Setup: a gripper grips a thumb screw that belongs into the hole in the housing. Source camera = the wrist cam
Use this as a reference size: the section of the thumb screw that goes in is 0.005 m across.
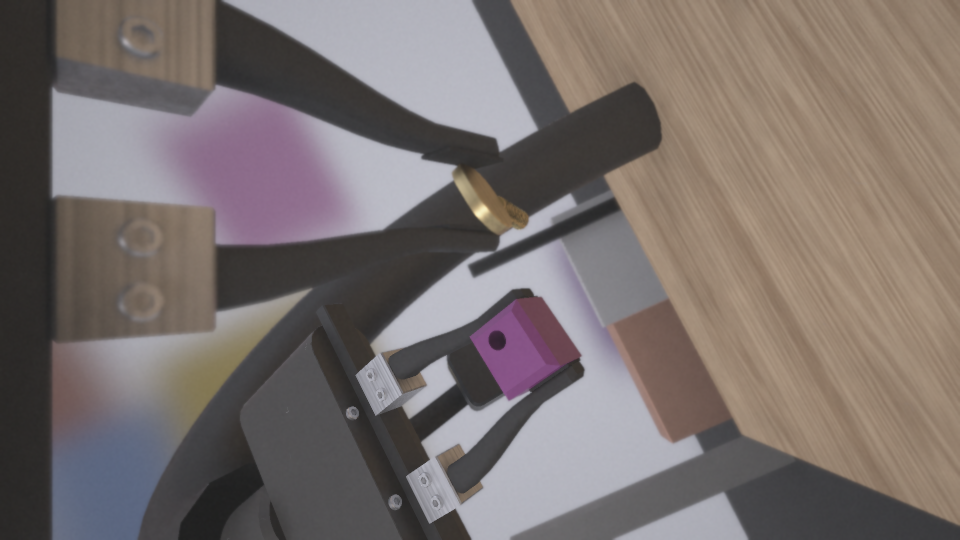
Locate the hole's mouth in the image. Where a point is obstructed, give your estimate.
[497, 340]
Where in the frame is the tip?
[520, 221]
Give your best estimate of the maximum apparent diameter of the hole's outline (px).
20
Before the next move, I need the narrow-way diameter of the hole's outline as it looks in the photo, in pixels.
17
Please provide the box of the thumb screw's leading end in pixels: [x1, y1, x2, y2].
[512, 211, 529, 230]
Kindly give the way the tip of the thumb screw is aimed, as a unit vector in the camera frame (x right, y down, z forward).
[0.52, 0.17, 0.84]
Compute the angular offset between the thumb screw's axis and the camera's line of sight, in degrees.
30
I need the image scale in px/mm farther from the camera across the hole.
3.1
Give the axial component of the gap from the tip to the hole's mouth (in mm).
9
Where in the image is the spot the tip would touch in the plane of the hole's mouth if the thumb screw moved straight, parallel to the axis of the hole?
[535, 224]
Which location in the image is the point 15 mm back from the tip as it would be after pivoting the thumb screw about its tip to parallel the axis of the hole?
[491, 215]
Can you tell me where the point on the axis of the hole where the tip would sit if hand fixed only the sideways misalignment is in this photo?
[480, 344]
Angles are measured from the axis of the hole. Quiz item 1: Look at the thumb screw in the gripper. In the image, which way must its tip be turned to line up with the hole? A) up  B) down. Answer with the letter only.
A
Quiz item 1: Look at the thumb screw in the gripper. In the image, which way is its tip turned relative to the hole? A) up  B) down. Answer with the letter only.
B
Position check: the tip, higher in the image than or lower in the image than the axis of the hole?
higher
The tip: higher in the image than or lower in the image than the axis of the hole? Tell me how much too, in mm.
32 mm higher
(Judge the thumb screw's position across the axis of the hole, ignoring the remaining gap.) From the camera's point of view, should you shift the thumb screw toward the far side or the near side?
The far side
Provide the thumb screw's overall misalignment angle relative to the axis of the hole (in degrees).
10
